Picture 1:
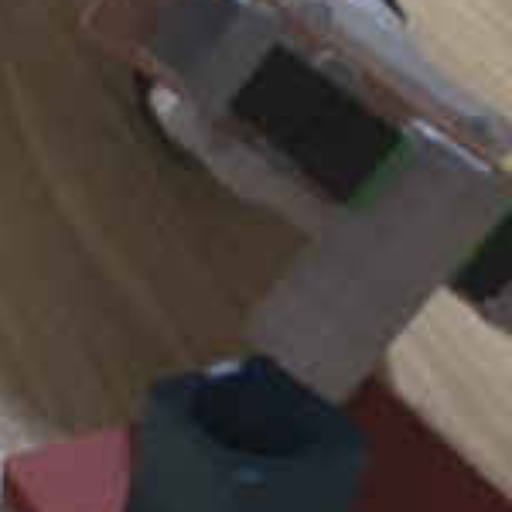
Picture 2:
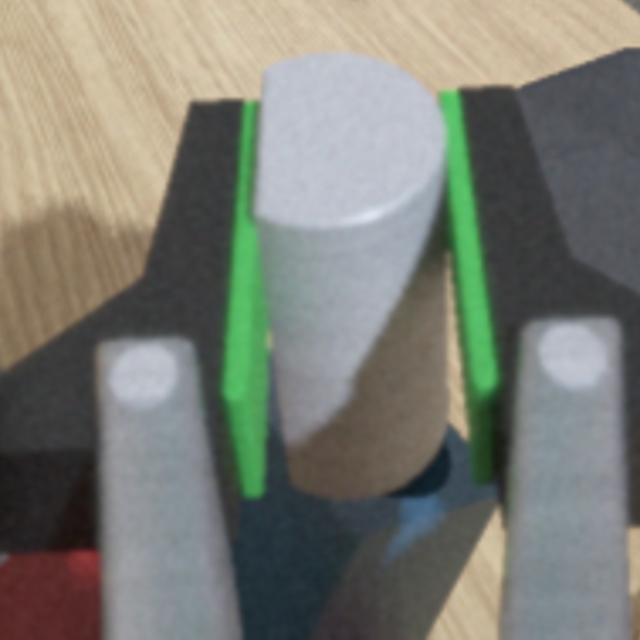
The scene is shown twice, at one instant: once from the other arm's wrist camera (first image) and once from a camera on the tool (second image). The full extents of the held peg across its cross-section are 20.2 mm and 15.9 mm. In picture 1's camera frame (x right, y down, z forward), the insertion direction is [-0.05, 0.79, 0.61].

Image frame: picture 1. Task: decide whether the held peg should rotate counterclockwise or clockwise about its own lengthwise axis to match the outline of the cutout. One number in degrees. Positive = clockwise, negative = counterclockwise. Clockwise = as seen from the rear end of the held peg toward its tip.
-35
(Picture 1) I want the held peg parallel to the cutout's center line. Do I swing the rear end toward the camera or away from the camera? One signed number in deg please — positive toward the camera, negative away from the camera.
+26
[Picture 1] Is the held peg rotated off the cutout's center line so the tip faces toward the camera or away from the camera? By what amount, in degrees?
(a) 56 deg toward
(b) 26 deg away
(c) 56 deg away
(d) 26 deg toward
d
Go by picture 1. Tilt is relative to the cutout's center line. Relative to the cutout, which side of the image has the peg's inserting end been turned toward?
Left
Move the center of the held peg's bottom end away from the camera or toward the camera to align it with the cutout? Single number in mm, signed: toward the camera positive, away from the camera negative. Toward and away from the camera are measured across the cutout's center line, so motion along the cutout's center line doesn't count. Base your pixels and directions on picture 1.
+6.4
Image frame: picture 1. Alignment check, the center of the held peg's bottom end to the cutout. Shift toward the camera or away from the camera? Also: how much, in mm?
Toward, 6.4 mm
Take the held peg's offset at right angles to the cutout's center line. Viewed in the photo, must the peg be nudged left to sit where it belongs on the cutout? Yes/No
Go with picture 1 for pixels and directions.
Yes
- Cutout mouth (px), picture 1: [258, 413]
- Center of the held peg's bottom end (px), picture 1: [298, 367]
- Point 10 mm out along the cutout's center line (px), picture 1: [271, 359]
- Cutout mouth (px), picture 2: [364, 422]
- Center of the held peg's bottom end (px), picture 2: [349, 402]
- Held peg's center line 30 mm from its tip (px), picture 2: [331, 195]
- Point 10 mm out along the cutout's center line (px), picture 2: [404, 345]
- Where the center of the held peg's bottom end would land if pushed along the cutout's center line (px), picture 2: [327, 445]
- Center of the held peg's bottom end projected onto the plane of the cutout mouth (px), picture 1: [290, 395]
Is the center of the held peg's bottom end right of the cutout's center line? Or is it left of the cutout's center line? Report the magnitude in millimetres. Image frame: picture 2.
Left, 2.3 mm
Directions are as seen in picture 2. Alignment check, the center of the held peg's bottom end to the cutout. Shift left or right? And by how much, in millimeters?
Right, 2.3 mm
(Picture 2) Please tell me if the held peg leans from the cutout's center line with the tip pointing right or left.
Right
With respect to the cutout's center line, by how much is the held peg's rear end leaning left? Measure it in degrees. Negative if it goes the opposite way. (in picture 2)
+18
